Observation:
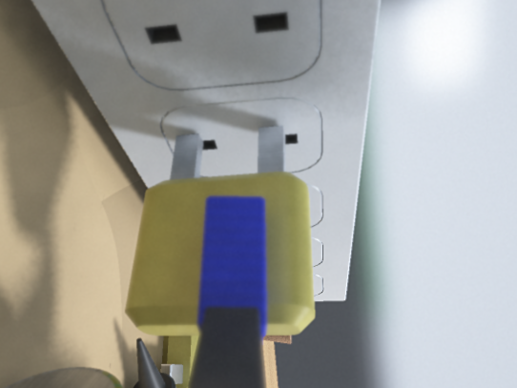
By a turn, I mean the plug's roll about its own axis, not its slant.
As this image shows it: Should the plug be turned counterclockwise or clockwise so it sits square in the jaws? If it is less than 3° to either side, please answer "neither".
Clockwise
